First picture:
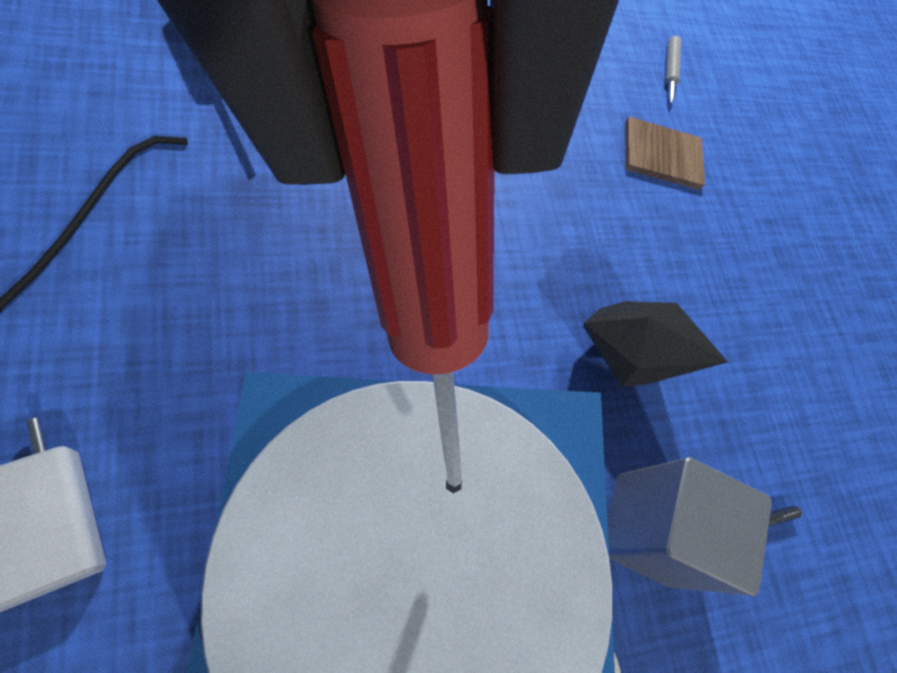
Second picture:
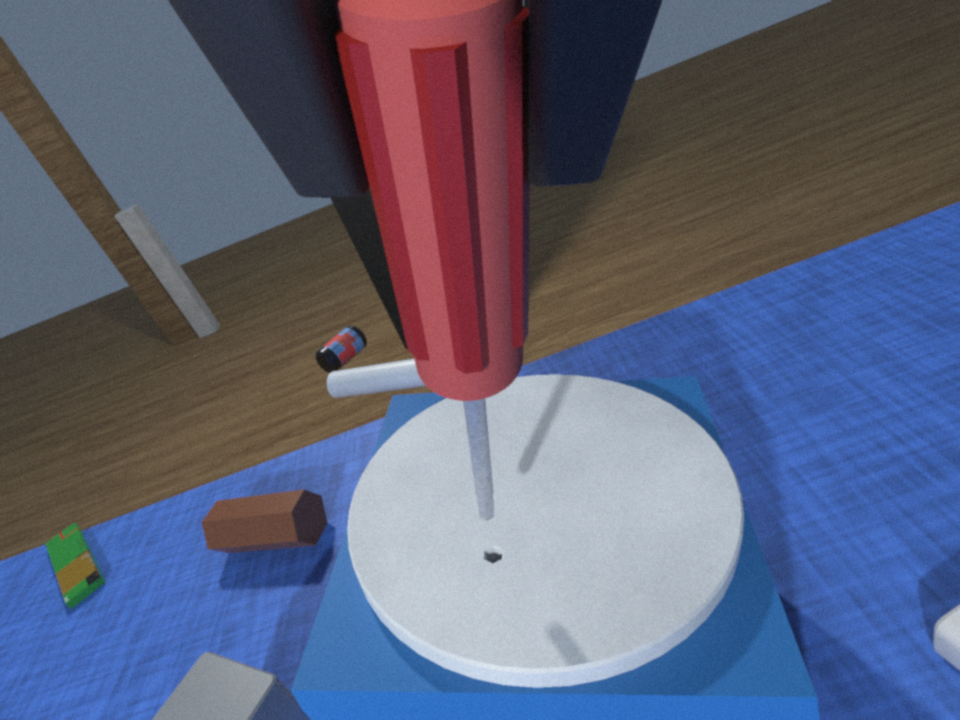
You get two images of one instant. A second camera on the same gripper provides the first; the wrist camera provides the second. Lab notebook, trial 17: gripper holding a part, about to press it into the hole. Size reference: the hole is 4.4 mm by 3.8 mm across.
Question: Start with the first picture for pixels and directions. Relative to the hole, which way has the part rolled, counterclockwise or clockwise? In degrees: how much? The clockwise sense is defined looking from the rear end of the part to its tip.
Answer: 3° counterclockwise
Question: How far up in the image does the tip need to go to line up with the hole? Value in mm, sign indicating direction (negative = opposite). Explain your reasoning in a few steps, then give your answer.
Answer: Tip at (454, 479), hole at (453, 484)
Gap along the axis ≈ 12.4 mm
Pushed straight in, it lands at (452, 486)
Its miss has a component of 1.9 px down in the image
Scale that way ≈ 4.2 px/mm
Offset = 1.9 / 4.2 = 0.5 mm
Final answer: 0.5
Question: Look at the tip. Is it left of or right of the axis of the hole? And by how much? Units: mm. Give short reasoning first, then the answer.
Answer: Tip at (454, 479), hole at (453, 484)
Gap along the axis ≈ 12.4 mm
Pushed straight in, it lands at (452, 486)
Its miss has a component of 0.8 px left
Scale that way ≈ 4.08 px/mm
Offset = 0.8 / 4.08 = 0.2 mm
Final answer: 0.2 mm left
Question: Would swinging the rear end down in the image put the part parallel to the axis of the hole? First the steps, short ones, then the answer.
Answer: Tip at (454, 479)
50 mm back along its center line: (439, 339)
If it were straight, that would be at (469, 433)
The difference has a component of 98.7 px up in the image
At about 6.53 px/mm, that's 98.7 / 6.53 = 15.1 mm
Its rear end leans asin(15.1 / 50) = 18° that way, so its tip points down in the image
Final answer: Yes
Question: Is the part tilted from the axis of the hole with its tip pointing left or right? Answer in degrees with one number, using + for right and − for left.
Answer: 5
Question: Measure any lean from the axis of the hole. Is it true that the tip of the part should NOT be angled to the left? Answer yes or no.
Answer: no
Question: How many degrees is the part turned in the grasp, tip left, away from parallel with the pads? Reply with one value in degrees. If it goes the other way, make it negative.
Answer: 0
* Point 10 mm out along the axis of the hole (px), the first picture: (455, 479)
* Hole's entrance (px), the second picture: (493, 554)
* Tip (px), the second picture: (486, 513)
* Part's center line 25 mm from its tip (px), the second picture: (480, 452)
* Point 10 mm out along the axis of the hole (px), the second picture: (487, 523)
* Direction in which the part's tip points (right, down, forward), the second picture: [0.06, 0.63, 0.77]
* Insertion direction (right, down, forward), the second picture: [0.14, 0.83, 0.54]
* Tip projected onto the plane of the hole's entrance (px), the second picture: (494, 552)
